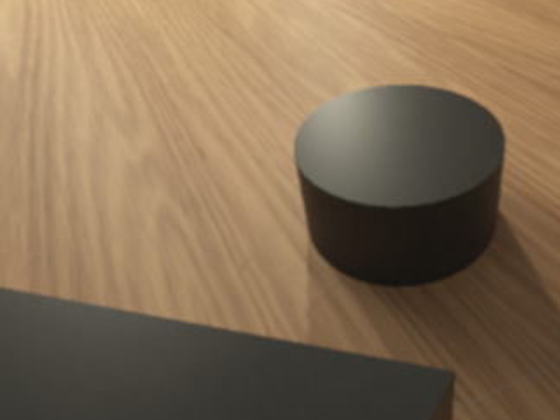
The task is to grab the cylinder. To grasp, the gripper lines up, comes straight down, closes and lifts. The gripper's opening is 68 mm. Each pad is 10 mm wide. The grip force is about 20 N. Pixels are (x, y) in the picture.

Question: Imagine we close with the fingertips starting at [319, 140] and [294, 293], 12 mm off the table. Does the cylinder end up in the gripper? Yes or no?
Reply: No
